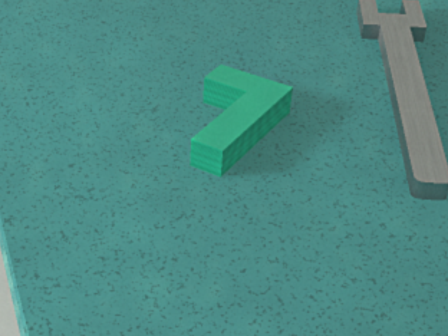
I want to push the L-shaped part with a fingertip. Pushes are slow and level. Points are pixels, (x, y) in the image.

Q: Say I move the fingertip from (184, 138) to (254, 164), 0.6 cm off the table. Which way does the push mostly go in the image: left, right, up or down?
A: right

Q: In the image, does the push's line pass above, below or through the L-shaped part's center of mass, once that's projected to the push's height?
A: Below it

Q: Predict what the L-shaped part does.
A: It slides, and turns counterclockwise by about 40° (seen from above).
